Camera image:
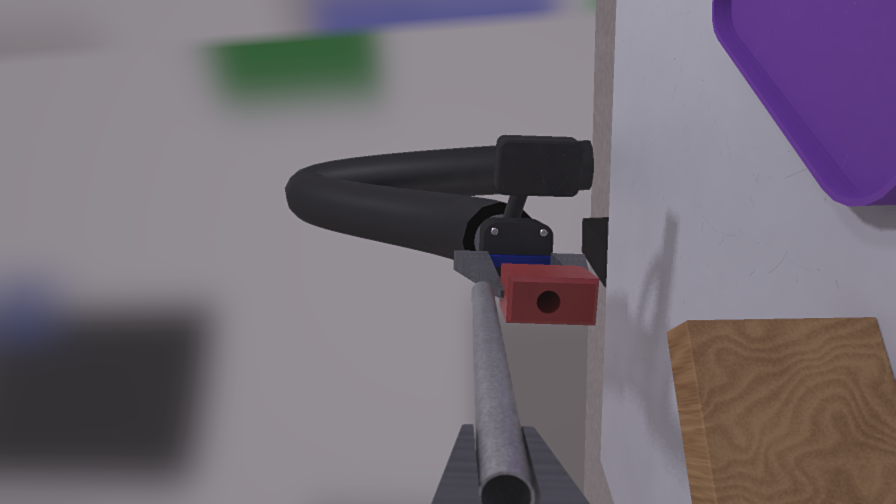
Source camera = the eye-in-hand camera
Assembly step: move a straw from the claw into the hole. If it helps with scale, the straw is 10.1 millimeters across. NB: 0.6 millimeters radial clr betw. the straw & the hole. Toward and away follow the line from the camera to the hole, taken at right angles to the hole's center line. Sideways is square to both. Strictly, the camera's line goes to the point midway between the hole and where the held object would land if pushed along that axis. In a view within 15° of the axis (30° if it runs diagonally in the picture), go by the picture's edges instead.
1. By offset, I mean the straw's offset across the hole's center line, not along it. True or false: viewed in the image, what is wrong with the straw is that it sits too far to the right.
False
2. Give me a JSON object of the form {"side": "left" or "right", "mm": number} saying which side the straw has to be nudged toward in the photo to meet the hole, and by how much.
{"side": "right", "mm": 25}
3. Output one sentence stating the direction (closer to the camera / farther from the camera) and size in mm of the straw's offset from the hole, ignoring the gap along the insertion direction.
The straw is 21 mm closer to the camera.
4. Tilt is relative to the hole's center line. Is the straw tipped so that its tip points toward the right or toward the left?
Its tip points toward the right.
